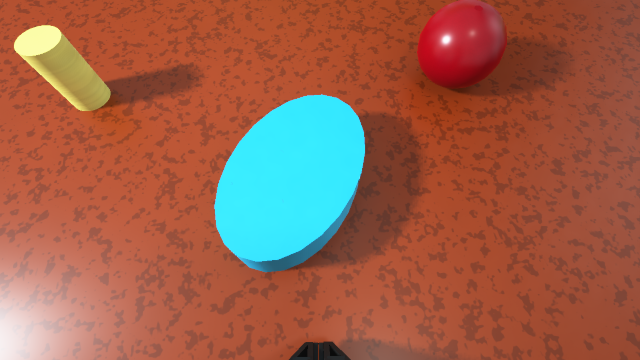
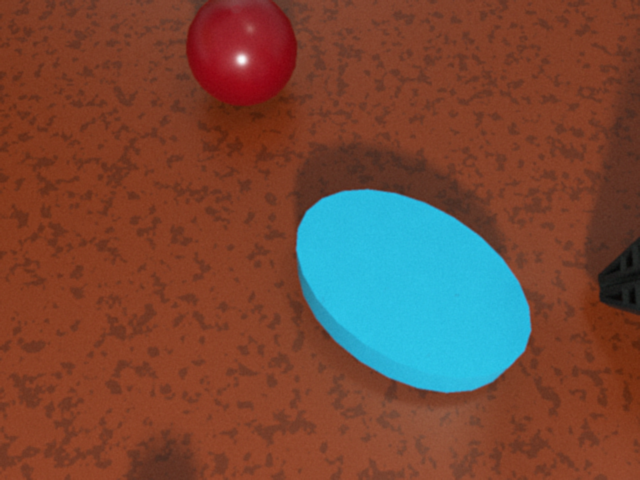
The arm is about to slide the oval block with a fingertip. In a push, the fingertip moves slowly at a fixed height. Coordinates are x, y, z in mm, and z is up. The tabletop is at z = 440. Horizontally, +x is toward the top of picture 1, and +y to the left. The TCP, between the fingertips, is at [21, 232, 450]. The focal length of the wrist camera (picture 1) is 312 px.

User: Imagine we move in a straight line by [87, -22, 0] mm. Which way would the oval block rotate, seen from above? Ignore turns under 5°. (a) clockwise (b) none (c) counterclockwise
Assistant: c
